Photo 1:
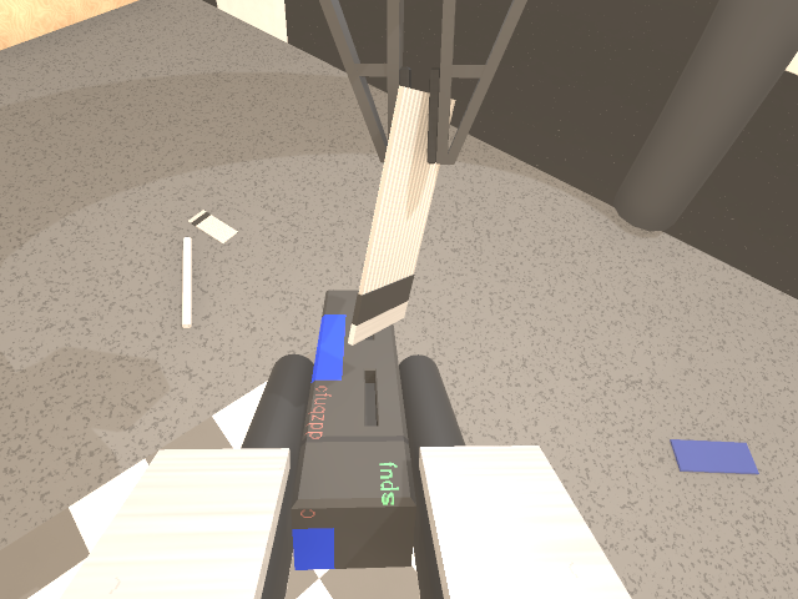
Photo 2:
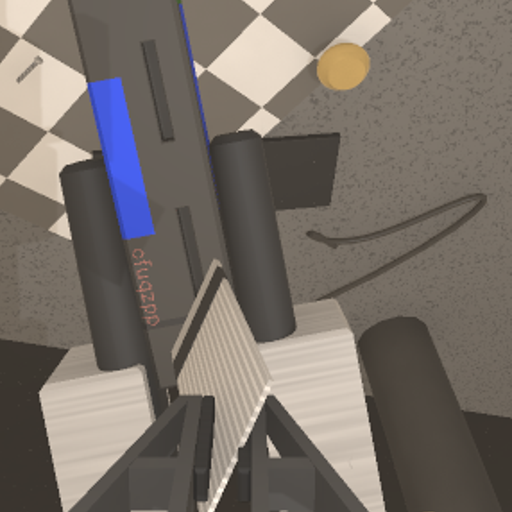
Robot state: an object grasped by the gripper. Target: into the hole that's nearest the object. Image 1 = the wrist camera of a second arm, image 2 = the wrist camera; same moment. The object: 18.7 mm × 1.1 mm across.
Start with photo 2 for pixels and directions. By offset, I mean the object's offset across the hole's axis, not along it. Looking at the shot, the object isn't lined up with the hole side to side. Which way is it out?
Right
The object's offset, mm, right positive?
2 mm
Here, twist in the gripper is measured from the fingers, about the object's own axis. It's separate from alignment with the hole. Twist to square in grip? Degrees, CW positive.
-25°
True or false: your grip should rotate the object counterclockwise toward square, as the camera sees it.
True
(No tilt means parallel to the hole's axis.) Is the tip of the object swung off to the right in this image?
No.
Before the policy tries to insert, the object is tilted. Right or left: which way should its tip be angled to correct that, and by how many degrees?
Right, 9 degrees
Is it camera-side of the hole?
No.
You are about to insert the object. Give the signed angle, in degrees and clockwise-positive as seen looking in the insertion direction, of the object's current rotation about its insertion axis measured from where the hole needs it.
+36°
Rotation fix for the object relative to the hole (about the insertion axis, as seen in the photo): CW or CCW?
CCW
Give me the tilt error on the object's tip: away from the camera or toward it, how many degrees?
Away from the camera, 4°
